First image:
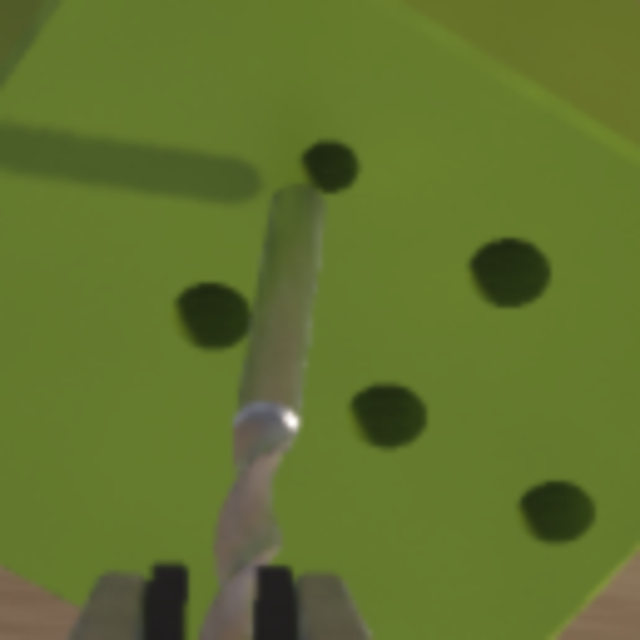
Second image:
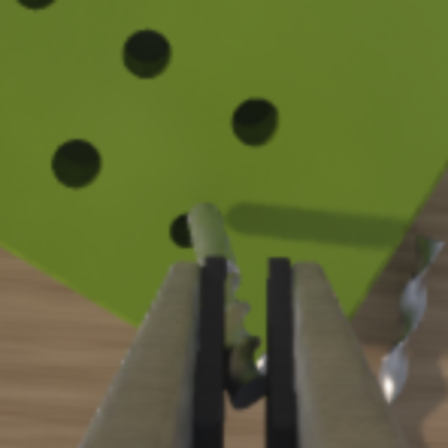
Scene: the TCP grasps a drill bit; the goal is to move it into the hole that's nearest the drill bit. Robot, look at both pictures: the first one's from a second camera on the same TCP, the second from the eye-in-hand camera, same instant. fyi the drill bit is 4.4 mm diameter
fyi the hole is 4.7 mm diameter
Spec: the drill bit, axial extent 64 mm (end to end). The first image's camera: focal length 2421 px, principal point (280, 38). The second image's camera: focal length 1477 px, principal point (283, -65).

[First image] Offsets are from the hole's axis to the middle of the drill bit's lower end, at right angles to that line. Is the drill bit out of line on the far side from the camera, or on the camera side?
On the far side from the camera, 2 mm.
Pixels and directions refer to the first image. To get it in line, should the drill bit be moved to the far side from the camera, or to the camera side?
To the camera side, 2 mm.
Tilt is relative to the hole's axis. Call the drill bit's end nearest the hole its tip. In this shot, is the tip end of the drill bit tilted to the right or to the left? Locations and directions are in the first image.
It's tilted to the right.
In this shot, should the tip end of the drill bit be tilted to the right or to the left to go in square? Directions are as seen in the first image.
It should be tilted to the left.
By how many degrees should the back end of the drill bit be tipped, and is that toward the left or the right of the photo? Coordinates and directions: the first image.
2°, toward the right.
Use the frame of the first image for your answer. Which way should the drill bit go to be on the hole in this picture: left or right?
right
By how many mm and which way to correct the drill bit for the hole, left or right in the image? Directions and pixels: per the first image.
2 mm right
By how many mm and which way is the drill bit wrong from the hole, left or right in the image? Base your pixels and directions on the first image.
2 mm left
